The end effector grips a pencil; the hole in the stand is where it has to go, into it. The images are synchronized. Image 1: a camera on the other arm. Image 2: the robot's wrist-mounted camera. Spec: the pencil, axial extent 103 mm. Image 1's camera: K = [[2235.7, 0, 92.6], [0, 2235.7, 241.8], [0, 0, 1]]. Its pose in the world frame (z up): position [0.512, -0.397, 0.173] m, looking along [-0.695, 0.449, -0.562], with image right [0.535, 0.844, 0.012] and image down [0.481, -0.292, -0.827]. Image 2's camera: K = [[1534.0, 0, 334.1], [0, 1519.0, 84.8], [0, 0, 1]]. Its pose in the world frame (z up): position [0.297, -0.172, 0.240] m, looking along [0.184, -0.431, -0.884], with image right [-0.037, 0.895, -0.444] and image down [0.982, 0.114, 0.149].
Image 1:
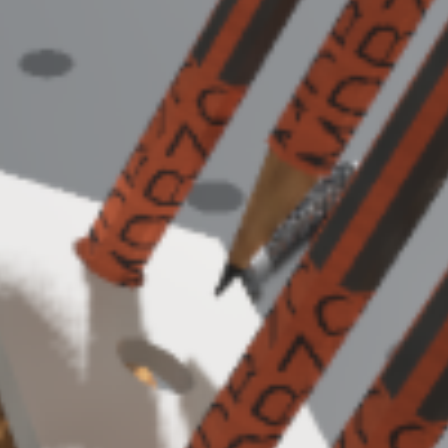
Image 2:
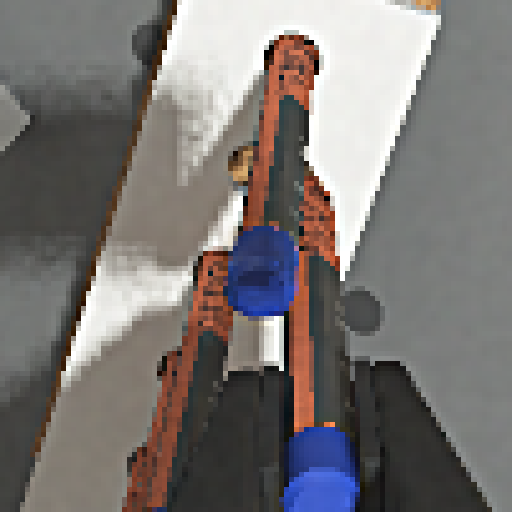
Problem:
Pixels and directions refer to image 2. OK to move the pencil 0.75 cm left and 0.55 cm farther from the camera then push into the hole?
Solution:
No. Swing the pencil's tail end 3° left and 3° farther from the camera, pivoting on its leading end. Then make that move, and push it straight in.
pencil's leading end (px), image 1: (216, 295)
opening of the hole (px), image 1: (155, 365)
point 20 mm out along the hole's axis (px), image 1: (245, 215)
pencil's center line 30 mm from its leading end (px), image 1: (354, 62)
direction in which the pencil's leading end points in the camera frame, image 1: [-0.46, 0.82, 0.34]
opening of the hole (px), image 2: (255, 170)
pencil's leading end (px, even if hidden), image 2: (304, 160)
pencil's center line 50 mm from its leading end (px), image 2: (310, 285)
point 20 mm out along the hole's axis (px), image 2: (246, 219)
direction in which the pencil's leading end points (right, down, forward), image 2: [-0.04, -0.27, 0.96]
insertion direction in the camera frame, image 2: [0.02, -0.32, 0.95]
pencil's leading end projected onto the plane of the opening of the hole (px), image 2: (305, 145)
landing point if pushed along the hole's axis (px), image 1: (188, 342)
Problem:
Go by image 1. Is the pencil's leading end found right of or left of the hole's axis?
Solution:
right
